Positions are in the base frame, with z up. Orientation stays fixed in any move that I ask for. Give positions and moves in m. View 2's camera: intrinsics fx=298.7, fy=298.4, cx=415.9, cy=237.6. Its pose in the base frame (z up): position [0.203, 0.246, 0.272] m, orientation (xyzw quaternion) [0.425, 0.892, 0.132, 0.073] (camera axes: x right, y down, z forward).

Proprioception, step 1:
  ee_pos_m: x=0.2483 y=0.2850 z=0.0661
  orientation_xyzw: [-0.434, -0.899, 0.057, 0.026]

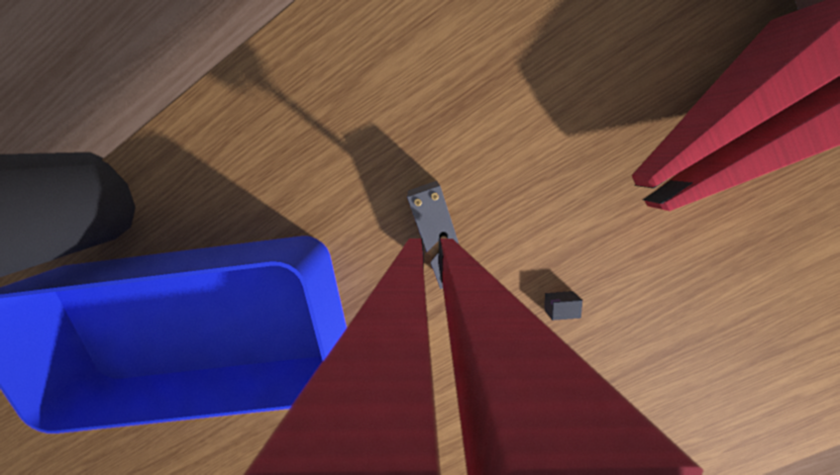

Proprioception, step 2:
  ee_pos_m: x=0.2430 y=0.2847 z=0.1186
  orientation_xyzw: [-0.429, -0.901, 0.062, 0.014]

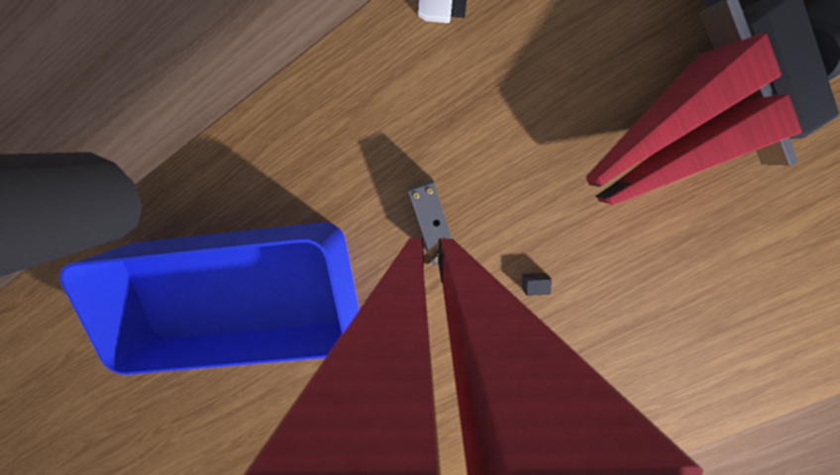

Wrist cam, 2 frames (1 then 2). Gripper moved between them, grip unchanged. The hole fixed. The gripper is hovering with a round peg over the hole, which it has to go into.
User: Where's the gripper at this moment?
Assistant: x=0.2430 y=0.2847 z=0.1186

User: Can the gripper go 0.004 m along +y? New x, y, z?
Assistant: x=0.2430 y=0.2887 z=0.1186

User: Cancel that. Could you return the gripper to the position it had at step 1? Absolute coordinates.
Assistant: x=0.2483 y=0.2850 z=0.0661
